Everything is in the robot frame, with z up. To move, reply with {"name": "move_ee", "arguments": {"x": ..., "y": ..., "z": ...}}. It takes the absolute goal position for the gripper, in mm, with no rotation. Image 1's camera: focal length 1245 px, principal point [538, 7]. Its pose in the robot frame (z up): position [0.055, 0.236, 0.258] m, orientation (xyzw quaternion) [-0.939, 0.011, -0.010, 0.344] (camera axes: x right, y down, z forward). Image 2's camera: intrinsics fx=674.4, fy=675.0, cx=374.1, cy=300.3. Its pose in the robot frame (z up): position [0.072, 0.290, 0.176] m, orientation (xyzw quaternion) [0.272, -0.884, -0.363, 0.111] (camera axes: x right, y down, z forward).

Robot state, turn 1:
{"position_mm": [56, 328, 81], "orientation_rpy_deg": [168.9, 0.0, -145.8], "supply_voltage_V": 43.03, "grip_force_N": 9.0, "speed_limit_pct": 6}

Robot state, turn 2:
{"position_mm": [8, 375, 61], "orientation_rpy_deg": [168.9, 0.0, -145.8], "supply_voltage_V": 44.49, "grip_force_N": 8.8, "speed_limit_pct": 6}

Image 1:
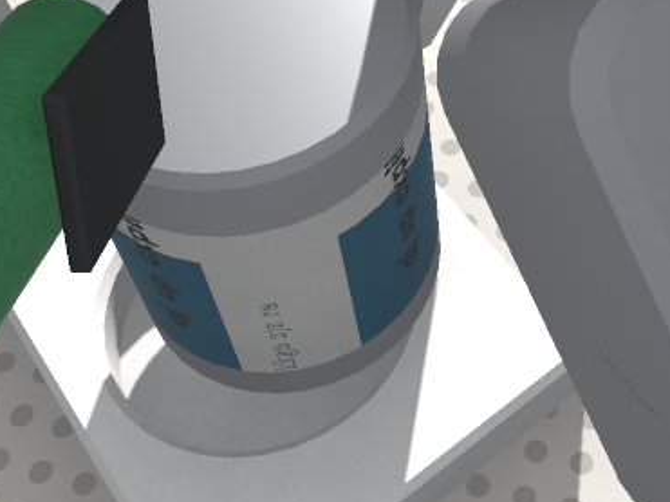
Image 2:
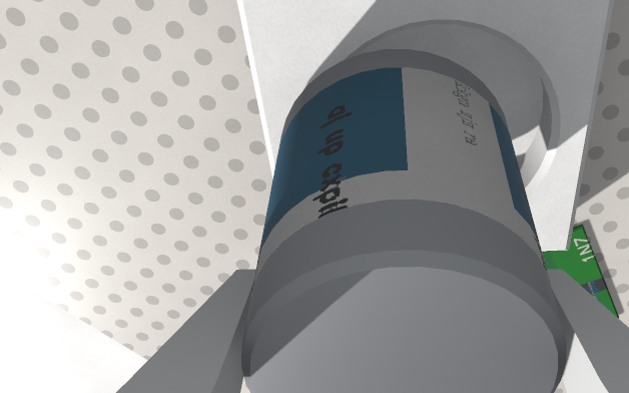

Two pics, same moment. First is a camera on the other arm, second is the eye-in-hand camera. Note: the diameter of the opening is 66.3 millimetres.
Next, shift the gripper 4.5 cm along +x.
{"name": "move_ee", "arguments": {"x": 53, "y": 375, "z": 61}}

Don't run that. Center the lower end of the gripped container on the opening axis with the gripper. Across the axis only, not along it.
{"name": "move_ee", "arguments": {"x": 0, "y": 366, "z": 61}}

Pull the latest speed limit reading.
6%
